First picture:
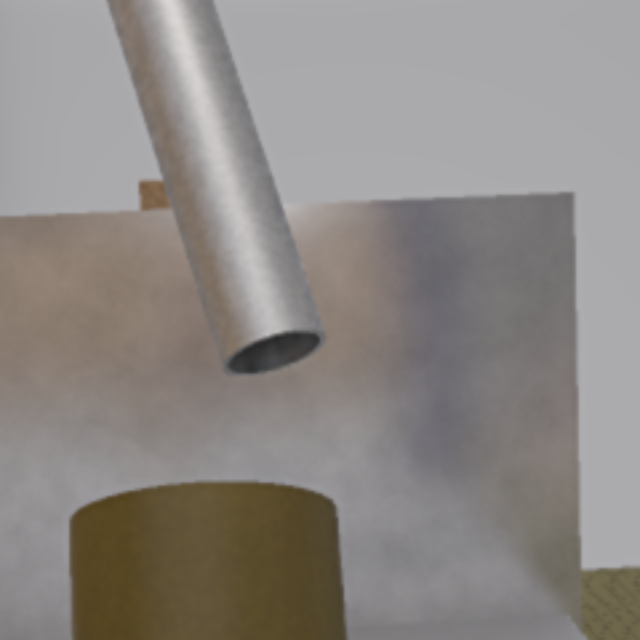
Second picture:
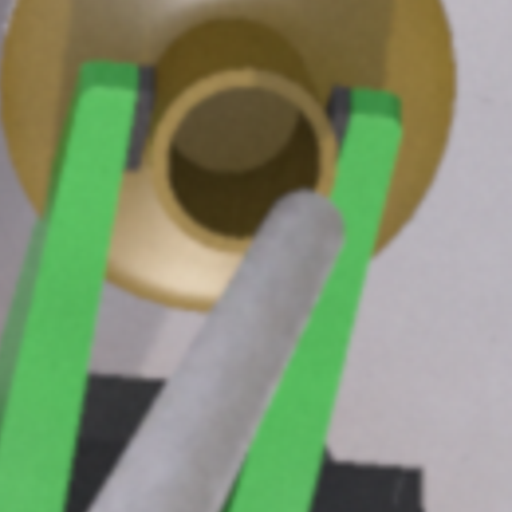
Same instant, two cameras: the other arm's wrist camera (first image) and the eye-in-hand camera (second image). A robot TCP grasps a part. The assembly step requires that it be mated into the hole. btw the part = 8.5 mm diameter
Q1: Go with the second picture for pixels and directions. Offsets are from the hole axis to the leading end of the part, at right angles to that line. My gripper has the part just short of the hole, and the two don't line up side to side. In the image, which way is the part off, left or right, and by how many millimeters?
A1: Right, 4.6 mm
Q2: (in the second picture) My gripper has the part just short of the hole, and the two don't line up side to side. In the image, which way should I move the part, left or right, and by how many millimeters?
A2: Left, 4.6 mm
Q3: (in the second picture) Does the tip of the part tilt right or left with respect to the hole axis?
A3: right
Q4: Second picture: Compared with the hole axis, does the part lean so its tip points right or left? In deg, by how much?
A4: right, 13°
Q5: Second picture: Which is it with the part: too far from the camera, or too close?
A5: Too far from the camera, 5.7 mm.
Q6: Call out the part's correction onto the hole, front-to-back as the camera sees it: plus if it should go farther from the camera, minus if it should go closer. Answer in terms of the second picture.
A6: -5.7 mm
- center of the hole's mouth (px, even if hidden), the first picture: (204, 518)
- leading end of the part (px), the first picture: (274, 353)
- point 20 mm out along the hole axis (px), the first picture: (192, 282)
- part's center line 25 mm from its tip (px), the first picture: (185, 77)
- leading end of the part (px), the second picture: (305, 230)
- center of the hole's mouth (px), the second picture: (244, 163)
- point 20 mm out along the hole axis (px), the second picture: (255, 212)
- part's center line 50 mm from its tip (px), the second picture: (216, 397)
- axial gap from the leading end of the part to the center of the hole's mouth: 11.9 mm
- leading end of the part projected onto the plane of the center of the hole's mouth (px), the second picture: (296, 200)
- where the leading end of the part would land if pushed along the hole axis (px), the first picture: (284, 500)
